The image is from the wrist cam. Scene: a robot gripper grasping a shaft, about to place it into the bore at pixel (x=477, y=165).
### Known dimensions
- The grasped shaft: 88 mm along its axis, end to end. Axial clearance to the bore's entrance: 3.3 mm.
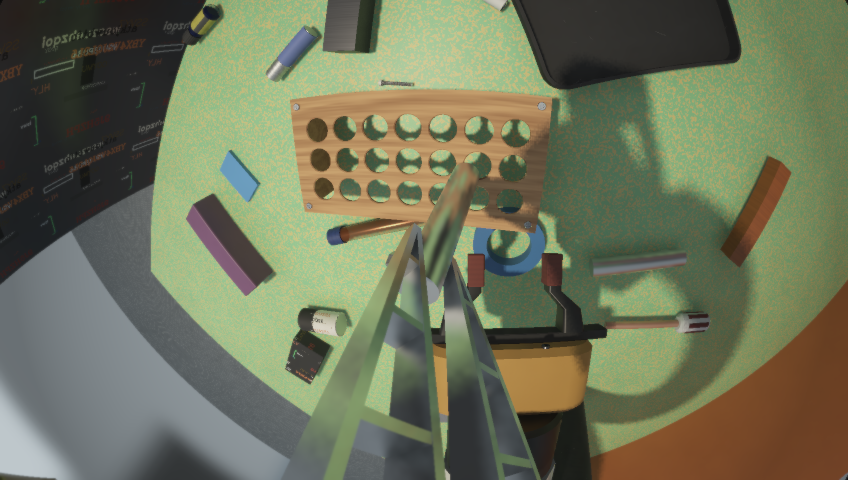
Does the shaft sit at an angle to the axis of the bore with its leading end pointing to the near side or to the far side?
near side

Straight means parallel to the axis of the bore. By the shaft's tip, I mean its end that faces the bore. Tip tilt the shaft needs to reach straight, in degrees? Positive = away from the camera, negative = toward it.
+10.5°

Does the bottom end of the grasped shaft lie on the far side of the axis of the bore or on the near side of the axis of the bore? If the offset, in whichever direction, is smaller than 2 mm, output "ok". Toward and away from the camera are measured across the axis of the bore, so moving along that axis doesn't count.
far side

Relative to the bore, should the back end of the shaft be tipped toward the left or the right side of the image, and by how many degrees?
Toward the right side, 2.1 degrees

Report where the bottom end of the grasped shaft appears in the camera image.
(466, 175)

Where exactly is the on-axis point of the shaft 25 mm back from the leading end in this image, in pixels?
(457, 196)

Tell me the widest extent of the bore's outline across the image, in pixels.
28 px

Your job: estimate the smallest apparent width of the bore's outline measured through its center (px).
27 px

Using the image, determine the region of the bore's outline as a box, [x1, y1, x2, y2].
[463, 152, 491, 179]

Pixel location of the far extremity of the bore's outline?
(473, 178)

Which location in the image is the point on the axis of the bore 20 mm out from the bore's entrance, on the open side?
(475, 175)

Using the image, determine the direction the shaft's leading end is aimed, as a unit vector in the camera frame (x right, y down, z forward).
[0.29, -0.60, 0.74]

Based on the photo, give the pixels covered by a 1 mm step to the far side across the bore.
1.7

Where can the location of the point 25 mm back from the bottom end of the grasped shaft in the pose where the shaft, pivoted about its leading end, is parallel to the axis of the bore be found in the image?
(461, 189)
